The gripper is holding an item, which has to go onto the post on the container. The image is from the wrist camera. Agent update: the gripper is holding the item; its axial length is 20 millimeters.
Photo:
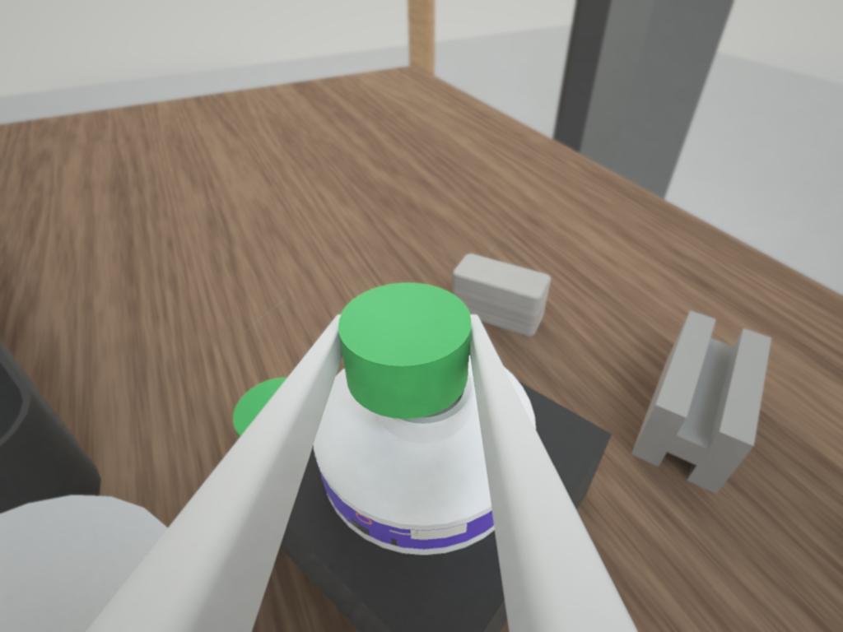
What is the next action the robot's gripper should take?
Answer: Tilt the item's upper end 4 degrees nearer to the camera, pivoting on its leading end. Shift the item 4.9 mm to the right. Then slide it straight on.
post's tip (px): (423, 383)
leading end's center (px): (407, 372)
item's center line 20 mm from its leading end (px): (405, 321)
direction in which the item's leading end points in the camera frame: [0.00, 0.79, 0.61]
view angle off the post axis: 40 degrees
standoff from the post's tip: 5.4 mm
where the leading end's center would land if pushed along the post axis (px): (408, 383)
